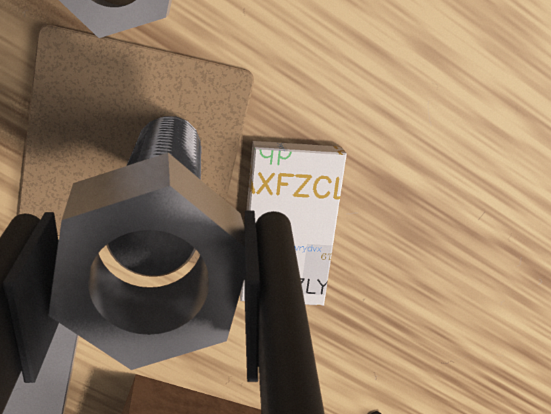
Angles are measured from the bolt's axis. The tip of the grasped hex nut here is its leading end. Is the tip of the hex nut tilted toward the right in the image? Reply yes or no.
no
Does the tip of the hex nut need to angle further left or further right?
Further right
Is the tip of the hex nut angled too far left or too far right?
Too far left
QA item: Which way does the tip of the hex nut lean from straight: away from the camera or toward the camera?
The tip leans 3° toward the camera.
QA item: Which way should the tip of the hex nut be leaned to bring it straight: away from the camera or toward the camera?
The tip should be leaned 3° away from the camera.
